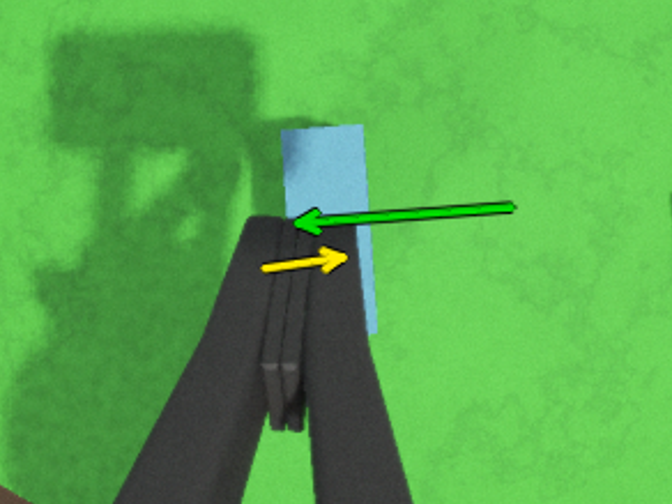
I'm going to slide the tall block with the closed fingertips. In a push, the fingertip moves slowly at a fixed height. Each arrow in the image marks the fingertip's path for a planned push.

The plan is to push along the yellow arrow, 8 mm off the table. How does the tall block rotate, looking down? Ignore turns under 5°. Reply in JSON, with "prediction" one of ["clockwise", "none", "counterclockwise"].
{"prediction": "counterclockwise"}

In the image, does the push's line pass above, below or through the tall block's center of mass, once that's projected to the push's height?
Below it

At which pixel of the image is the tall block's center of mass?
[337, 216]

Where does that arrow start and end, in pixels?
From [264, 268] to [342, 257]
